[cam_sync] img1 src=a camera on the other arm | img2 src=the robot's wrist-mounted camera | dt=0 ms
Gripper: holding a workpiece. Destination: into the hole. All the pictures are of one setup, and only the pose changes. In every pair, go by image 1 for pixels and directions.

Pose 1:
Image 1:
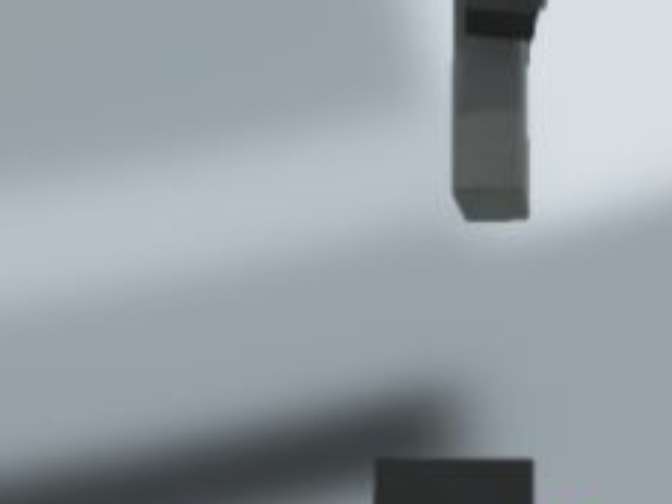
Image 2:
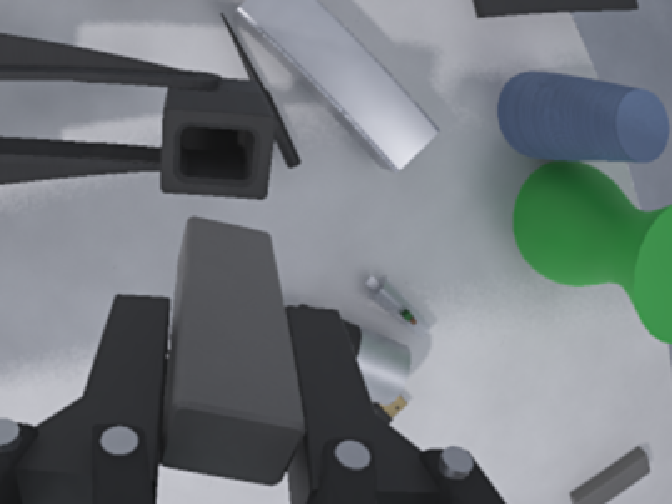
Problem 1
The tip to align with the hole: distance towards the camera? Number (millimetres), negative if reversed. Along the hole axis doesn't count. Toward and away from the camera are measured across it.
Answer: 1

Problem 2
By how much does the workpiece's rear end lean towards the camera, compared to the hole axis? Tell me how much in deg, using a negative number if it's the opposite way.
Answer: 1
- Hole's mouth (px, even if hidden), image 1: (455, 463)

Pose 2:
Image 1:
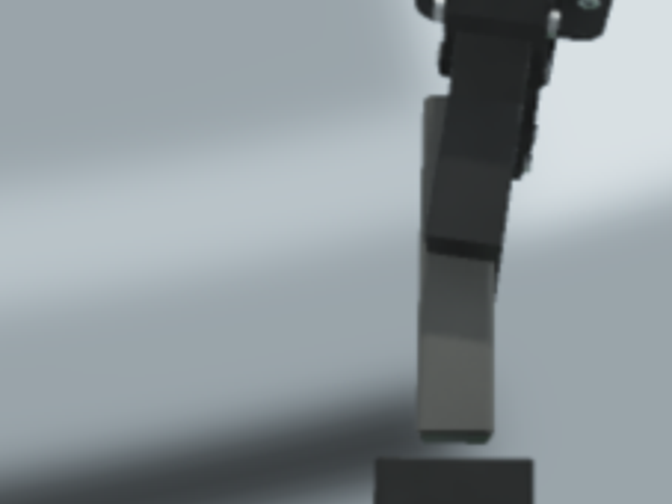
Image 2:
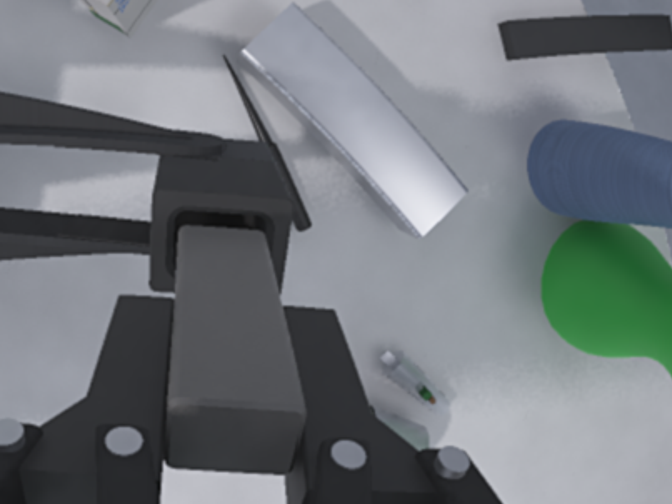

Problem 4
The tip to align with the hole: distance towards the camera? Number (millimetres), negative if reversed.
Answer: 0

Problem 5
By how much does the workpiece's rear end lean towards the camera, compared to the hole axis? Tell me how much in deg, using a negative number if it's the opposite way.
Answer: 0
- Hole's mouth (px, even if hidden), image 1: (455, 463)

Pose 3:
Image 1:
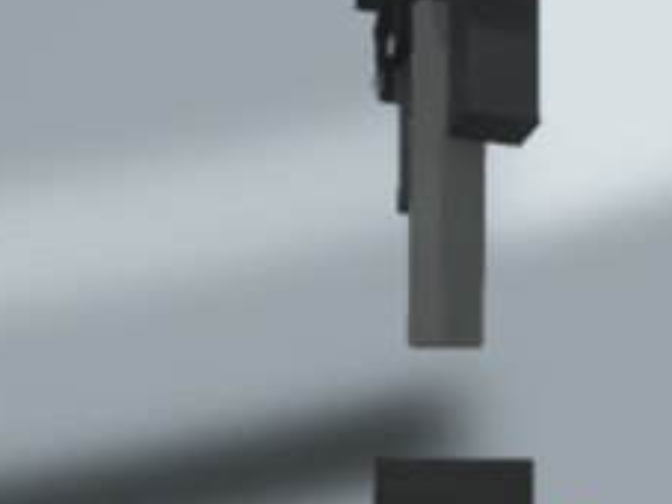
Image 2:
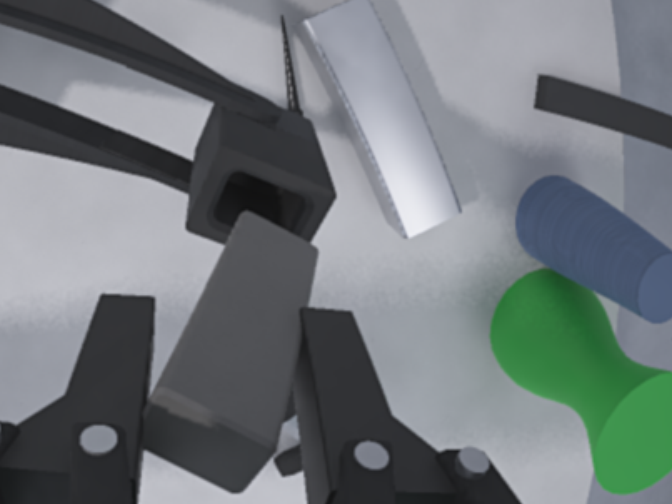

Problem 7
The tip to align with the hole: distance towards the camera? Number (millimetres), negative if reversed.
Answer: 1

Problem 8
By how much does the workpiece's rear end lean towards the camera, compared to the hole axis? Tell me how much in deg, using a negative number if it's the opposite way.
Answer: 12
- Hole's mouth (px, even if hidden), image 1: (455, 463)
